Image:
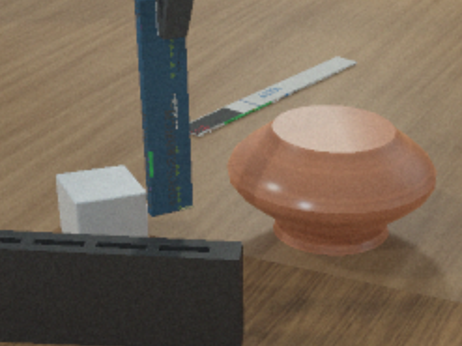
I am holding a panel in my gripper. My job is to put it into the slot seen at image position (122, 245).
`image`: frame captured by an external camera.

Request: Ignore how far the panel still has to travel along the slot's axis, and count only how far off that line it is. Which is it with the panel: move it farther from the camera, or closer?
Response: Move it closer to the camera, 28.3 mm.
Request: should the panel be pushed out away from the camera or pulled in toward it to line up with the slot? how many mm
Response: pulled in toward the camera, 28.3 mm
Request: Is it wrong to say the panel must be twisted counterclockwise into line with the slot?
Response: Yes
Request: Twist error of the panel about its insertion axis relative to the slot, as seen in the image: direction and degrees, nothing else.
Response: counterclockwise 35°
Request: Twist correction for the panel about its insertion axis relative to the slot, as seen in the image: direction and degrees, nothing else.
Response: clockwise 35°
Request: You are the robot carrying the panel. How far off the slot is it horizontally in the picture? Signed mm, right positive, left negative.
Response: +20.5 mm
